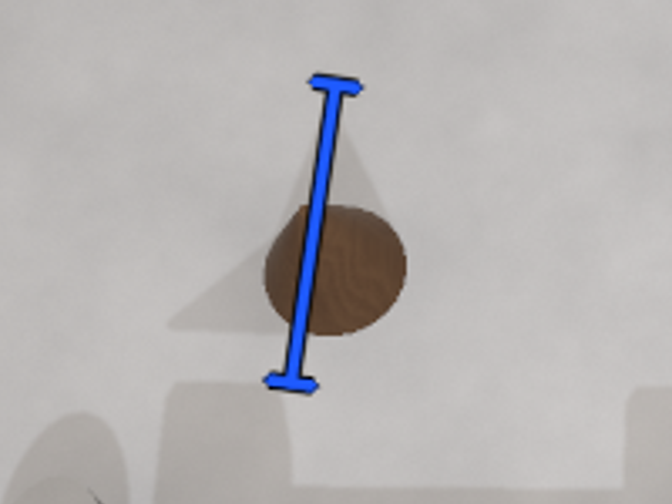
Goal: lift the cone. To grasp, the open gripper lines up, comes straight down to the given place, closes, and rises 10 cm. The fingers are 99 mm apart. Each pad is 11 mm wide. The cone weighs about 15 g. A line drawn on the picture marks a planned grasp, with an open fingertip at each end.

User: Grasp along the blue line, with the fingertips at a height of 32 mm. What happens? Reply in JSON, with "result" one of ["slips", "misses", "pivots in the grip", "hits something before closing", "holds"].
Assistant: {"result": "holds"}
